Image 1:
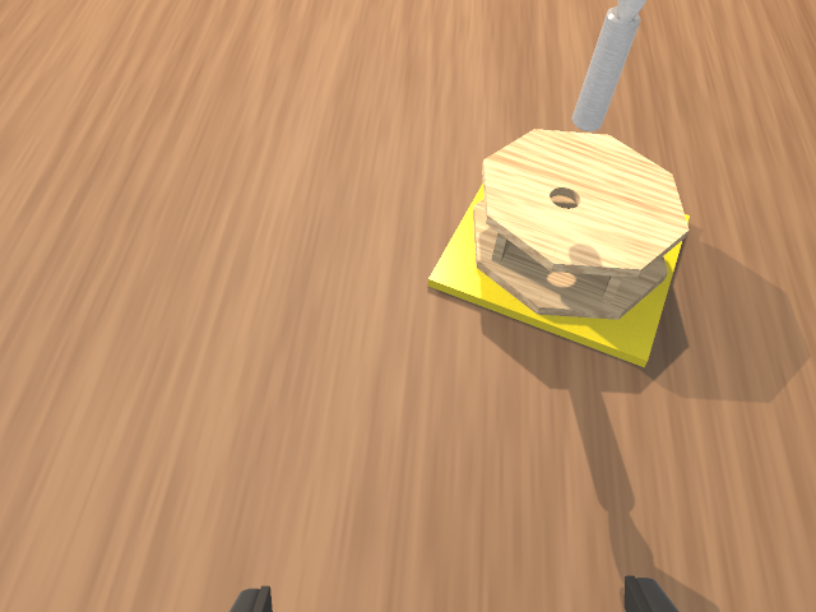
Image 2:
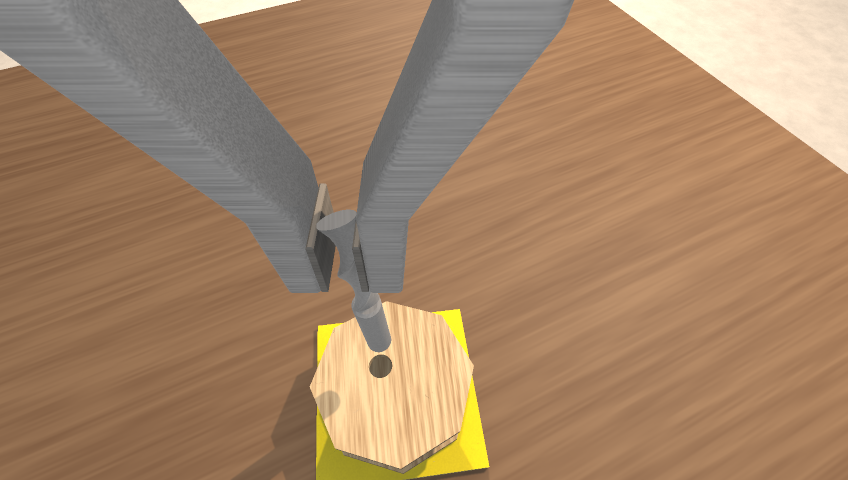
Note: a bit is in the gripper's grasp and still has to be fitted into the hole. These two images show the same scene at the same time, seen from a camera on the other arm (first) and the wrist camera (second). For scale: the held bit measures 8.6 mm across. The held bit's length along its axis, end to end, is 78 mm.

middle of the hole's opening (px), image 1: x=565, y=198
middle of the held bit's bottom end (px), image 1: x=586, y=123
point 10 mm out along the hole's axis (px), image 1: x=573, y=173
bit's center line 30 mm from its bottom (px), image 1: x=618, y=30
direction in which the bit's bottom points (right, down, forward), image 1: [-0.11, 0.61, 0.78]
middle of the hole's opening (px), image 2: x=380, y=366
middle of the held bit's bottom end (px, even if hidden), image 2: x=379, y=341
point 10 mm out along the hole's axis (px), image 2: x=378, y=358
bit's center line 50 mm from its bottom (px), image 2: x=357, y=280
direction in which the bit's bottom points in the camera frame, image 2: [0.02, 0.52, 0.85]
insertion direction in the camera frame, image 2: [0.00, 0.55, 0.84]
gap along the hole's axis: 26 mm
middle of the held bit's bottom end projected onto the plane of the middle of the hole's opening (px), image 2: x=385, y=363
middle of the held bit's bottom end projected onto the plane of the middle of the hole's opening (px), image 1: x=564, y=193
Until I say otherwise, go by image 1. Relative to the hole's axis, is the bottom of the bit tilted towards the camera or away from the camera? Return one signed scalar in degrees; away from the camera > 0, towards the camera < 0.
+2
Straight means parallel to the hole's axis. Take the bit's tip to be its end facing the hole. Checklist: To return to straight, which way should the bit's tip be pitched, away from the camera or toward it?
The tip should be pitched 2° toward the camera.
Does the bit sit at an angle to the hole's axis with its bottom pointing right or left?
left
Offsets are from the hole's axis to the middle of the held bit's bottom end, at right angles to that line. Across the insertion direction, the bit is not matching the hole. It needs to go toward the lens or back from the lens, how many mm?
Toward the lens, 2 mm.
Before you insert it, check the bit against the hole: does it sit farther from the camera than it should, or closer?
Farther
